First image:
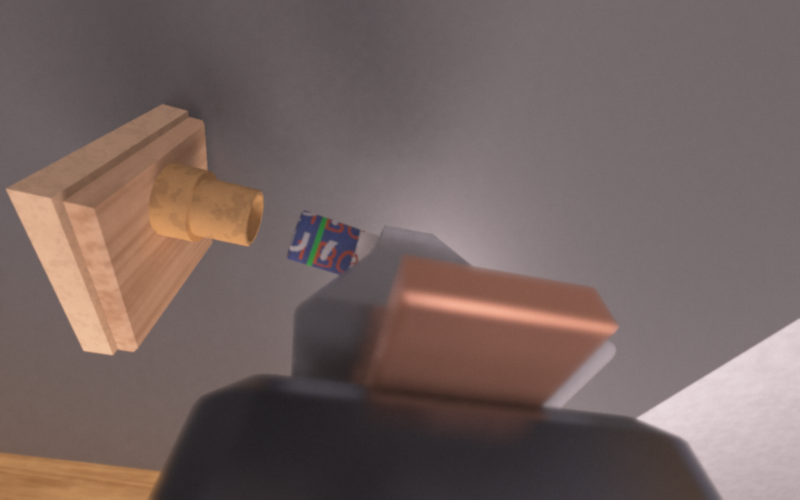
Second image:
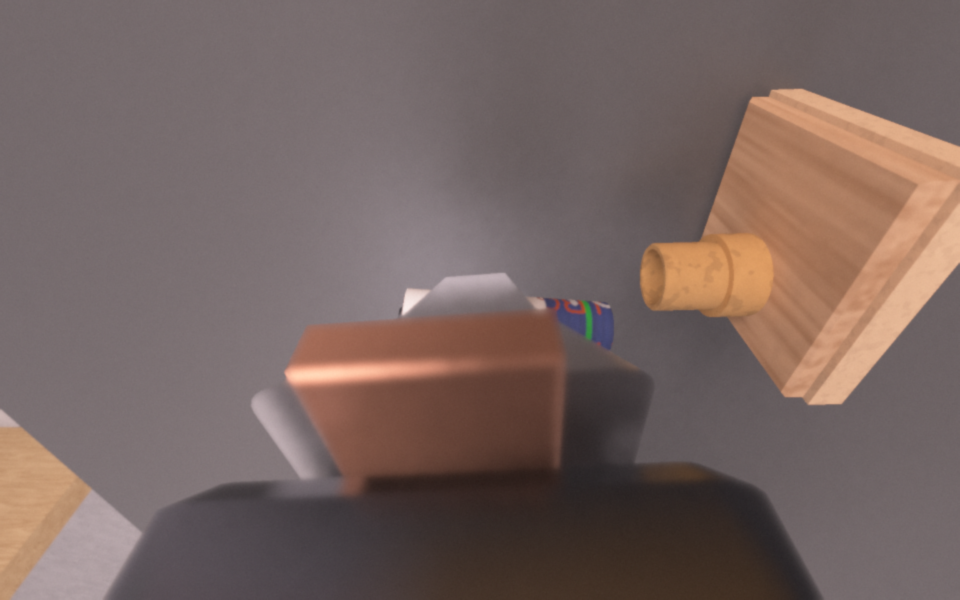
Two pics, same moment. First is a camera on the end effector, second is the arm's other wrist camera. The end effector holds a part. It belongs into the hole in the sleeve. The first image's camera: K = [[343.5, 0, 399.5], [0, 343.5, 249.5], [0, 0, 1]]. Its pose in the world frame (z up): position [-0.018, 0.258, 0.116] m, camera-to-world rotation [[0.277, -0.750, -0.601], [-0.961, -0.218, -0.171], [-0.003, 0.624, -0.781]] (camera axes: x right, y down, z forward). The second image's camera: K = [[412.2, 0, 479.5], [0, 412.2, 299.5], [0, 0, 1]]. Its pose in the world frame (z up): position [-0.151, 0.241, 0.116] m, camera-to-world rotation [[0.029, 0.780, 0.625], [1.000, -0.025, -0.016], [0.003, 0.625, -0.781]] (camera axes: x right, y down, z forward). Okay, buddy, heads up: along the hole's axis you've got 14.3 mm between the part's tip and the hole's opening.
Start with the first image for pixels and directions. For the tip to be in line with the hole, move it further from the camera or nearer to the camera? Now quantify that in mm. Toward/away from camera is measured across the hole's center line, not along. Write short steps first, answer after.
The first image: tip at (294,234), hole at (255,218)
The second image: tip at (604,330), hole at (651,277)
Let g be the gap along the axis, d the offset away from the first image's camera, and s the offset downward in the first image
s ≈ 1.9 mm
In the first image it looks 10.6 mm out along the axis: 0.97 g + 0.23 d = 10.6
In the second image it looks 13.1 mm across the axis (down is positive): -0.96 d - 0.27 s = 13.1
Solving: g = 14.3 mm, d = -14.2 mm
Answer: 14.2 mm further
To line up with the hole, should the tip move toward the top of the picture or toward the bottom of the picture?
Up
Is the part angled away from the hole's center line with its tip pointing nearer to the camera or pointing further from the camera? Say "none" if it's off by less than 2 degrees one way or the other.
Nearer
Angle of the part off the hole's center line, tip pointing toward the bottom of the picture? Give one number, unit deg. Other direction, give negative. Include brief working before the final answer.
Tip at (294,234)
10 mm back along its center line: (329,245)
If it were straight, that would be at (330,242)
The difference has a component of 3.6 px toward the bottom of the picture
At about 3.56 px/mm, that's 3.6 / 3.56 = 1.0 mm
Its rear end leans asin(1.0 / 10) = 6° that way, so its tip points toward the top of the picture
Answer: -6
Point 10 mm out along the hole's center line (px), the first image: (288,225)
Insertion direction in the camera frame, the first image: [-0.96, -0.22, -0.17]
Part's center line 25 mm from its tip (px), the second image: (506,323)
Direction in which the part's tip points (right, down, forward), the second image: [1.00, 0.07, 0.07]
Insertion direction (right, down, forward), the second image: [1.00, -0.02, -0.02]
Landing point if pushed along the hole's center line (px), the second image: (661,328)
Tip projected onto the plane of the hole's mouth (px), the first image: (240,221)
